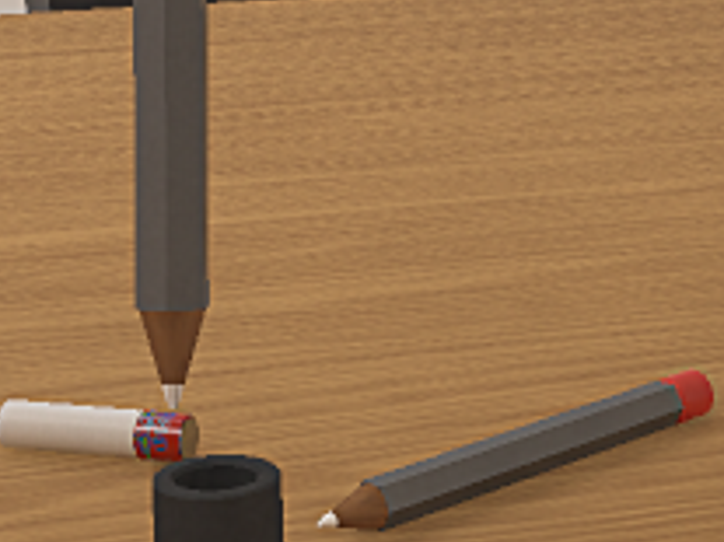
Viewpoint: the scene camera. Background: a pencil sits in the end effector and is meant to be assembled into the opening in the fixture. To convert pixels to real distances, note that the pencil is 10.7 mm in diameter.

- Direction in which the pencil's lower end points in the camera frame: [0.00, 1.00, 0.02]

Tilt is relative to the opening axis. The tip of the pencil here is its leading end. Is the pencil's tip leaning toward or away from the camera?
It's leaning toward the camera.
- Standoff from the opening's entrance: 8.2 mm

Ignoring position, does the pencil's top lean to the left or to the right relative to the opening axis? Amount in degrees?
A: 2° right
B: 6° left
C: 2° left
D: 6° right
A

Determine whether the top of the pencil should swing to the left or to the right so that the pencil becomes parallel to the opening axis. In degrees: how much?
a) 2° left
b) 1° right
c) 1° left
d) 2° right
a
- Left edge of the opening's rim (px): (174, 477)
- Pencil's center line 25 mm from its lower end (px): (172, 226)

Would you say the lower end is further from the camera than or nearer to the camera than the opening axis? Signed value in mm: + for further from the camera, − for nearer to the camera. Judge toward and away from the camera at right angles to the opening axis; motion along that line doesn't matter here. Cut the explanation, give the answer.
4.7
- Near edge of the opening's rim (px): (217, 488)
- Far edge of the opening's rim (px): (215, 461)
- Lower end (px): (173, 408)
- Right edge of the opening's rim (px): (258, 471)
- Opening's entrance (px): (216, 474)
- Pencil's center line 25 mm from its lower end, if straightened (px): (164, 231)
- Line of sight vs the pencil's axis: 83°
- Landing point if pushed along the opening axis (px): (176, 465)
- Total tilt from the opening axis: 11°
